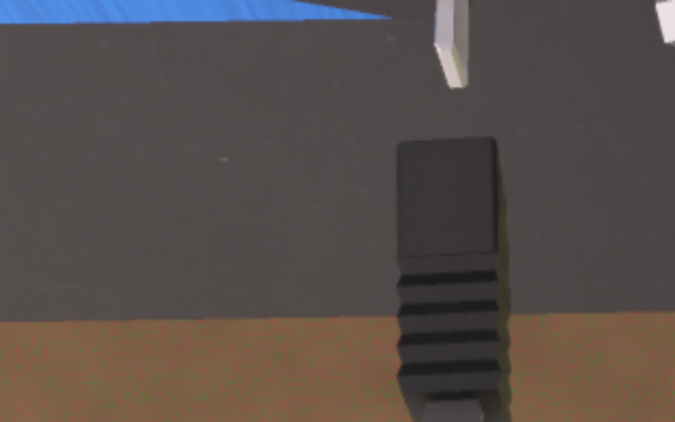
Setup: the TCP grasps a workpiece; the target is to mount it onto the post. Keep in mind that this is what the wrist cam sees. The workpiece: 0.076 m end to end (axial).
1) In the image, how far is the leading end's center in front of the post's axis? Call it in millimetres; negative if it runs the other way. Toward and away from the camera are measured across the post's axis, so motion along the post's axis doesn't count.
+1
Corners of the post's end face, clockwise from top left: (437, 49), (452, 48), (465, 88), (450, 89)
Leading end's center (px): (454, 177)
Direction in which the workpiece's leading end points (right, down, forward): [-0.01, -0.96, 0.27]

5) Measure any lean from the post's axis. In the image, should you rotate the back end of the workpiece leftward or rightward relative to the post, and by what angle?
Leftward, 2°

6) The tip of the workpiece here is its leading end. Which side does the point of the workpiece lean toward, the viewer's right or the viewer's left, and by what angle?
The viewer's left, 2°
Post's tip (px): (451, 69)

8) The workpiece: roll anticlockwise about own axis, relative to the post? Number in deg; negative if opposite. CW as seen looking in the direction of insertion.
-4
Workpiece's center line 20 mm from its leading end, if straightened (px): (450, 372)
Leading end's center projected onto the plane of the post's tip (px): (456, 61)
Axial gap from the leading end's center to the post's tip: 13 mm
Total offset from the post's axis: 1 mm
